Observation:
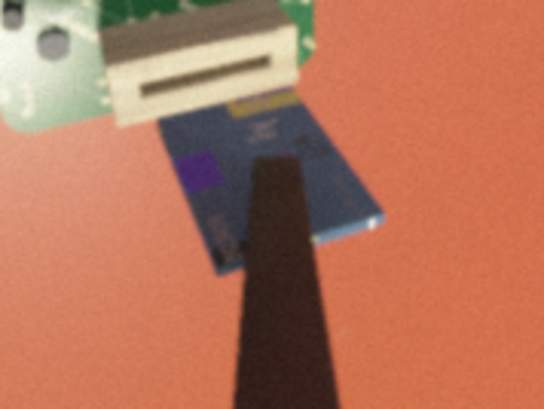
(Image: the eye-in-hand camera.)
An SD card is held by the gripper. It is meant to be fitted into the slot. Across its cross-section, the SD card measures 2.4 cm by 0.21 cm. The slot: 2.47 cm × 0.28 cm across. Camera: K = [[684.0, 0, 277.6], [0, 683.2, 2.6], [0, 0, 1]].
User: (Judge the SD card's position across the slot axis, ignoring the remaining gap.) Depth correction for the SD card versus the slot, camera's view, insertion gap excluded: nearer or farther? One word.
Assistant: farther
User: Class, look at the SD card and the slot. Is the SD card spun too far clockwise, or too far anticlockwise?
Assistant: clockwise
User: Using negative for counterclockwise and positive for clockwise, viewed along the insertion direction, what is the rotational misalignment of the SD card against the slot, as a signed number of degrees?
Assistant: +3°
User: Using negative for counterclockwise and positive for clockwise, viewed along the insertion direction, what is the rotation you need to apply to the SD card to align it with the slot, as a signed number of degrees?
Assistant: -3°
